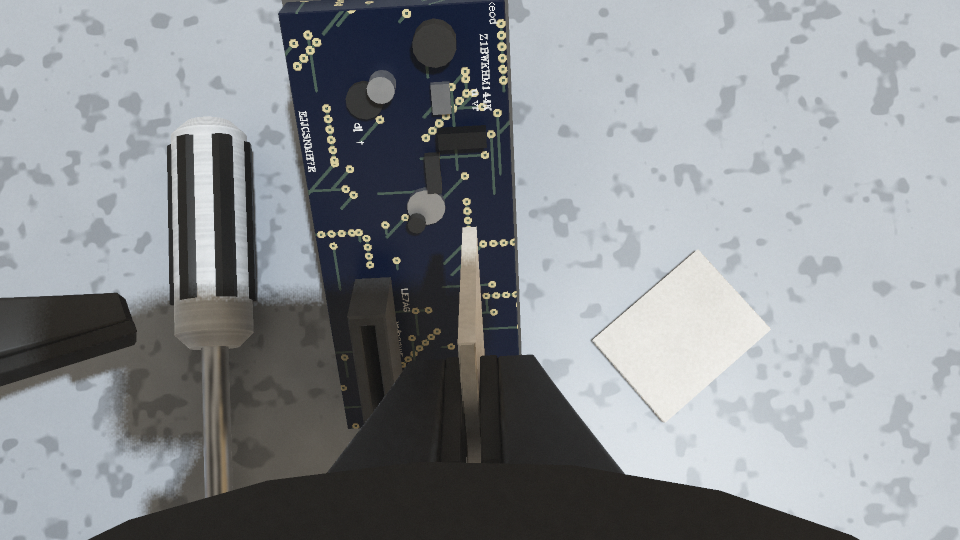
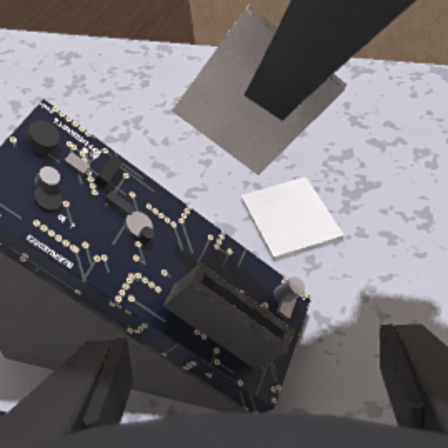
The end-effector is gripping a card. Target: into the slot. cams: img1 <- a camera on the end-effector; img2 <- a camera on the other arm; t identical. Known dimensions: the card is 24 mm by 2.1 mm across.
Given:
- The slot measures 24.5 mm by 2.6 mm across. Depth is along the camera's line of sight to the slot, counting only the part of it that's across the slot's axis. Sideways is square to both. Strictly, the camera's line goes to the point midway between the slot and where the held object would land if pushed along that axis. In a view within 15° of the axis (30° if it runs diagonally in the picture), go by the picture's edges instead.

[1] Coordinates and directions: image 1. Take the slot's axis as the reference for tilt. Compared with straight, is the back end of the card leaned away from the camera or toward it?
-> Toward the camera

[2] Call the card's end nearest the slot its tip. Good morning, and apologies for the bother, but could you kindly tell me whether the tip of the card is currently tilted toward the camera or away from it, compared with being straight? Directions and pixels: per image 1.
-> Away

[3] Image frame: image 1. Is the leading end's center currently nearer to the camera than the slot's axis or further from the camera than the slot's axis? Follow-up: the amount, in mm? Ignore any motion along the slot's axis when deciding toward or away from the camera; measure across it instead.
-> nearer, 31.1 mm

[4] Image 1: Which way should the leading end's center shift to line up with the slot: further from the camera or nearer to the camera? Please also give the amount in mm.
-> further, 31.1 mm
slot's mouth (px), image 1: [375, 380]
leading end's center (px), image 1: [474, 295]
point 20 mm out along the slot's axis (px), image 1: [364, 452]
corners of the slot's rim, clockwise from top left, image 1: [360, 327], [374, 326], [388, 430], [375, 430]
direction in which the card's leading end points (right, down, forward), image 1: [0.00, -0.47, 0.88]
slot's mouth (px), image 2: [245, 307]
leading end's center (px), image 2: [216, 141]
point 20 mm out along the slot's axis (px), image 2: [295, 273]
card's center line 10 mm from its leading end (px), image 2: [239, 115]
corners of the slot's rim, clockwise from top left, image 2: [205, 273], [286, 331], [283, 339], [201, 282]
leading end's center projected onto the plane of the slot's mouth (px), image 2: [180, 180]
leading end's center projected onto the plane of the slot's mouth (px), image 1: [473, 243]
